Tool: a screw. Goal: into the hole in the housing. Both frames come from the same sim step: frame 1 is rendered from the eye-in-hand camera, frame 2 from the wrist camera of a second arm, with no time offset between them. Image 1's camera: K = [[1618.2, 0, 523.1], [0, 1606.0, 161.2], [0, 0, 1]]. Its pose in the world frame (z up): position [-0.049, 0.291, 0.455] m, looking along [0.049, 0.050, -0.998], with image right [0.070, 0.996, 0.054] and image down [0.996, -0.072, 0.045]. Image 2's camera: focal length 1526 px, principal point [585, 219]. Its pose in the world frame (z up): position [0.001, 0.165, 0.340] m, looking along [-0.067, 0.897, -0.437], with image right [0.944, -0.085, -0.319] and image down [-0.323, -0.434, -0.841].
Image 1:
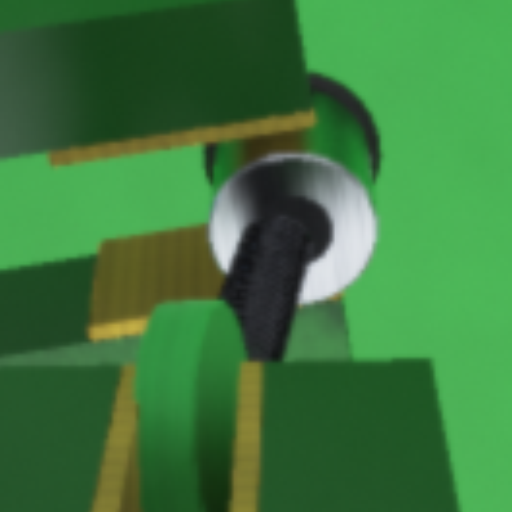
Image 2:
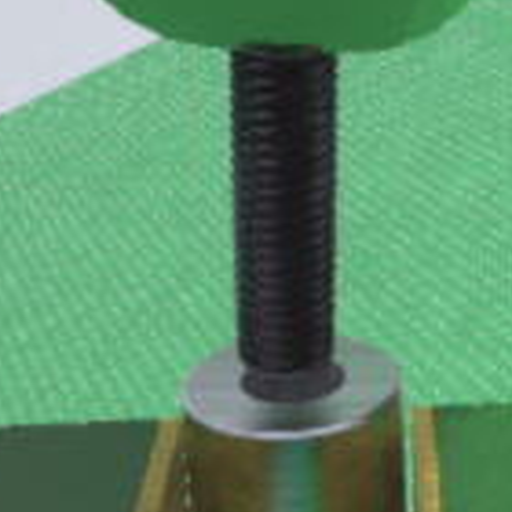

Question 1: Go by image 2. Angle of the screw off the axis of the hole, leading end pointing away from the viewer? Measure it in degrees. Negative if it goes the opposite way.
9
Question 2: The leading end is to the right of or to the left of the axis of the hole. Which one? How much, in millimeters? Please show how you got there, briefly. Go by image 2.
Leading end at [286, 353], hole at [293, 378]
Gap along the axis ≈ 3.3 mm
Pushed straight in, it lands at [288, 389]
Its miss has a component of 5.5 px to the left
Scale that way ≈ 12.41 px/mm
Offset = 5.5 / 12.41 = 0.4 mm
Final answer: 0.4 mm left
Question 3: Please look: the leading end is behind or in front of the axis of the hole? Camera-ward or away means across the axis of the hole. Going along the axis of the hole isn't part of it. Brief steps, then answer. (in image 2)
Image 2: leading end at [286, 353], hole at [293, 378]
Image 1: leading end at [276, 245], hole at [293, 232]
Let g be the gap along the axis, d the offset away from image 2's camera, and s the offset to the right in image 2
s ≈ -0.4 mm
In image 2 it looks 2.1 mm out along the axis: 0.88 g + 0.47 d = 2.1
In image 1 it looks -1.8 mm across the axis (right is positive): 0.98 d + 0.21 s = -1.8
Solving: g = 3.3 mm, d = -1.8 mm
Final answer: in front
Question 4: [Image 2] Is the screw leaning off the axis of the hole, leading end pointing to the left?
yes
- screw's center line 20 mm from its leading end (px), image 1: [243, 348]
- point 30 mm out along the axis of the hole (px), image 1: [295, 371]
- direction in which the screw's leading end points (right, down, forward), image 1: [0.02, -0.45, 0.89]
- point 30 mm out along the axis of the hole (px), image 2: [272, 25]
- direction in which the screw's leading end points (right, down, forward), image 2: [-0.09, 0.85, 0.51]
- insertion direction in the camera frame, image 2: [-0.02, 0.93, 0.38]
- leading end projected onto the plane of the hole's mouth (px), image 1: [276, 232]
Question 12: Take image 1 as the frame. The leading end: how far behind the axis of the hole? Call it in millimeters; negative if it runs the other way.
-0.1
